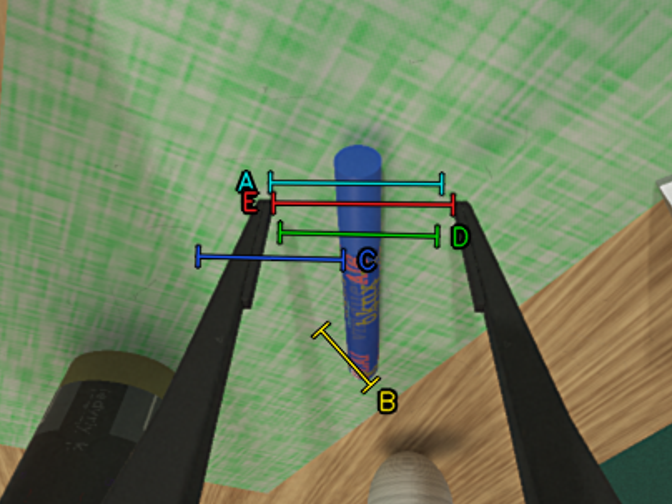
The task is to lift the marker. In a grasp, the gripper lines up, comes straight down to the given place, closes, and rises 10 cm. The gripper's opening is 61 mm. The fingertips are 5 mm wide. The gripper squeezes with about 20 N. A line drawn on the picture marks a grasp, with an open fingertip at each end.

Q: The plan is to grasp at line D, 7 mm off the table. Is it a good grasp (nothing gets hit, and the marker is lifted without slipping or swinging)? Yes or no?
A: Yes
